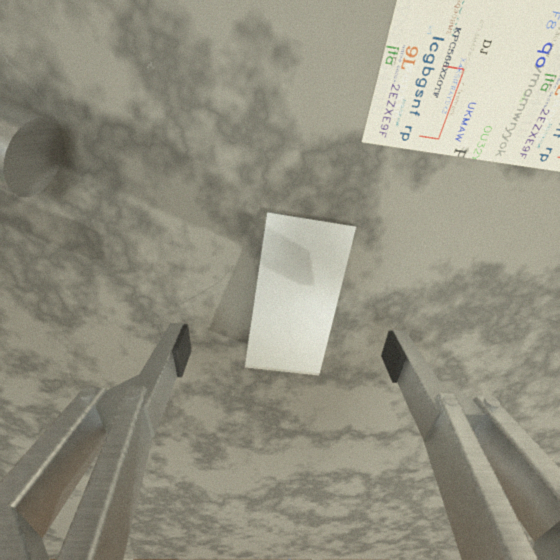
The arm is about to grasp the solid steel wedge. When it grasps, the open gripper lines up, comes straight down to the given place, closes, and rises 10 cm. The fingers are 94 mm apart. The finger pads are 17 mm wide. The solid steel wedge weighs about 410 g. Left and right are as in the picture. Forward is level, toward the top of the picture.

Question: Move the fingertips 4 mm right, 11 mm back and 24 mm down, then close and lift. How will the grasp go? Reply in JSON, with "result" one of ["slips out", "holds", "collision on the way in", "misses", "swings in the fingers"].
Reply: {"result": "misses"}

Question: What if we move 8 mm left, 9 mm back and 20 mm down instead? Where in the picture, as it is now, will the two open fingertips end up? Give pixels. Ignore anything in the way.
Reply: (186, 326) and (355, 331)

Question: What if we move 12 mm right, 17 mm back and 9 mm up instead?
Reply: (215, 375) and (407, 380)
